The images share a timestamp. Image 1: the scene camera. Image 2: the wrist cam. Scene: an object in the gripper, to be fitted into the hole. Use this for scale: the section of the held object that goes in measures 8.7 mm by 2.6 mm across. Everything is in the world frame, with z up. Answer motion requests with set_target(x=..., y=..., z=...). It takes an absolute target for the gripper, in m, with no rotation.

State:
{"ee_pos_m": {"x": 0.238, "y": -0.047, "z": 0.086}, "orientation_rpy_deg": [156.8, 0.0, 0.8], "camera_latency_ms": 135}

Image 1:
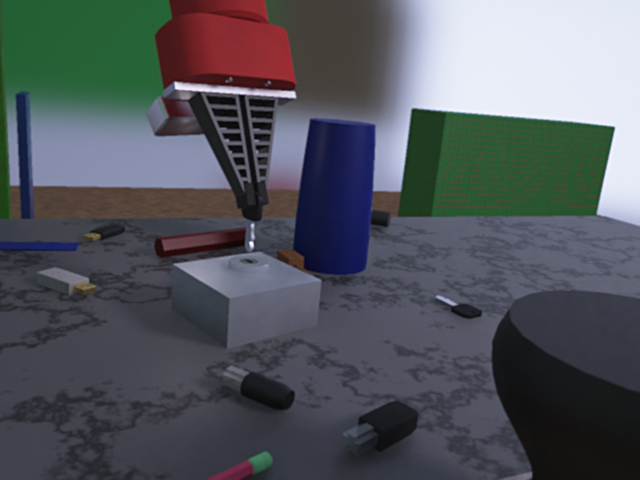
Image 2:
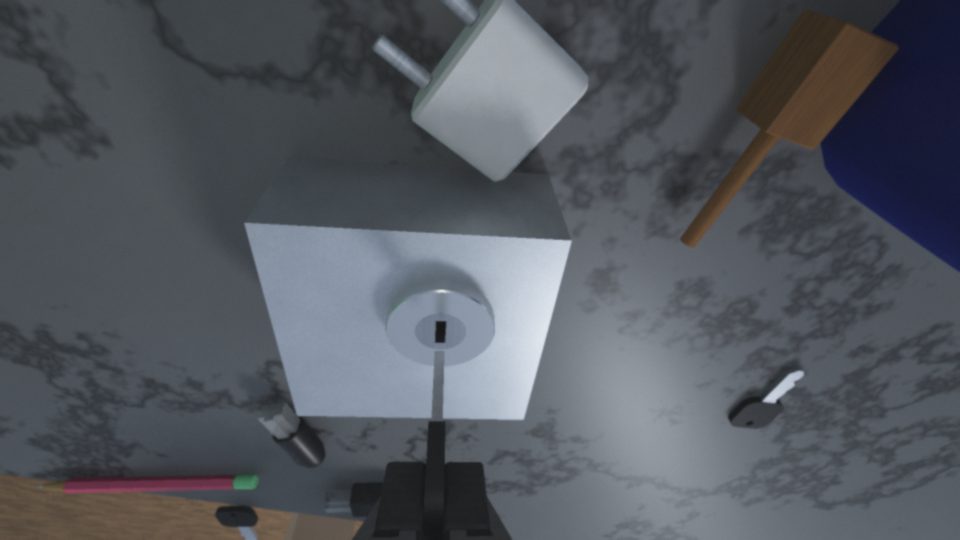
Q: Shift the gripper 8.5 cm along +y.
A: set_target(x=0.238, y=0.038, z=0.086)
